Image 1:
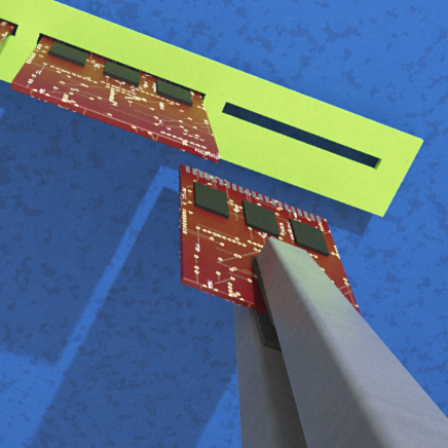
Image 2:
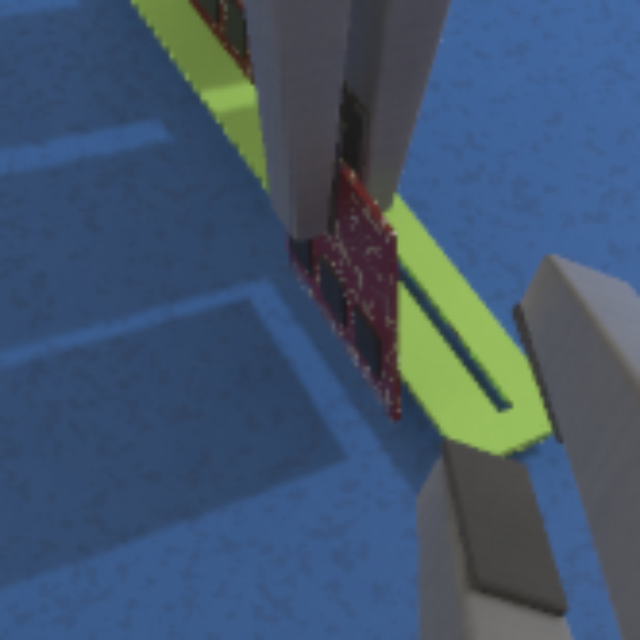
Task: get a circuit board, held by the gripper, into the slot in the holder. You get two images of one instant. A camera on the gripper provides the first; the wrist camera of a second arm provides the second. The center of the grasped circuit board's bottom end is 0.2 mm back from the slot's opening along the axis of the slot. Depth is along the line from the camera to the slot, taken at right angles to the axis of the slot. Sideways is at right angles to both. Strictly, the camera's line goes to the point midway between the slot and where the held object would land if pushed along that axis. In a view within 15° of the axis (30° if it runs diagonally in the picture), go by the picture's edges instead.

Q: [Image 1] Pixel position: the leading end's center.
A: (253, 193)
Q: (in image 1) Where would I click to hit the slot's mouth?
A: (302, 136)
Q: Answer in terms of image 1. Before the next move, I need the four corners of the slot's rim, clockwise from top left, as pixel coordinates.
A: (226, 101), (382, 159), (376, 170), (220, 113)
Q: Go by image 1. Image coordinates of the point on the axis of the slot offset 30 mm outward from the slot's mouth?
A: (329, 175)
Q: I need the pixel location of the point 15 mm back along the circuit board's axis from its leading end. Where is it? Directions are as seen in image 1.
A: (258, 220)
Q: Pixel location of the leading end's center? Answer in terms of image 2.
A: (342, 340)
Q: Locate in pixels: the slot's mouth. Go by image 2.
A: (444, 327)
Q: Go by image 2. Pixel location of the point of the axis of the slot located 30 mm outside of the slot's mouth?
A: (461, 223)
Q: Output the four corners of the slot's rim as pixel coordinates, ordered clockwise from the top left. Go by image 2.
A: (378, 253), (393, 247), (514, 406), (498, 413)
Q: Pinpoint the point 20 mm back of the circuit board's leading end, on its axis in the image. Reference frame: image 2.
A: (339, 276)
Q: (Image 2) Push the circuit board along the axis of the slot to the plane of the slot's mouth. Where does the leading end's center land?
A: (342, 341)
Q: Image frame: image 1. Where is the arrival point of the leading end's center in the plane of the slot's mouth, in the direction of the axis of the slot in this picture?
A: (252, 193)
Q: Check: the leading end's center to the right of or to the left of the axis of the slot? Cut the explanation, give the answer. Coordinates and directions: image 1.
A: left
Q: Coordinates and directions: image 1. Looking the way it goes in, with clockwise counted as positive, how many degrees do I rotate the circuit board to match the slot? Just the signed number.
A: -1.6
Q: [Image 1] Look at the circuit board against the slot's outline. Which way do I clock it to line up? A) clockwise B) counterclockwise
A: B
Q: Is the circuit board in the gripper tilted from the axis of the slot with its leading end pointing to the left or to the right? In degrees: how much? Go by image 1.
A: right, 5.1 degrees
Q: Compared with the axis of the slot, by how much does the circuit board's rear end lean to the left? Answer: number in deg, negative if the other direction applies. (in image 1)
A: 5.1
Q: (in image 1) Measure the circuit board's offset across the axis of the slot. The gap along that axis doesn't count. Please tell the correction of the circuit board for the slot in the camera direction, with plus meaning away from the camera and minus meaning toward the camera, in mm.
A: -8.4 mm
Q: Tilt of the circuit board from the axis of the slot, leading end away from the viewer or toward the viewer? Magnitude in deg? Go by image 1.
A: toward, 4.2 degrees
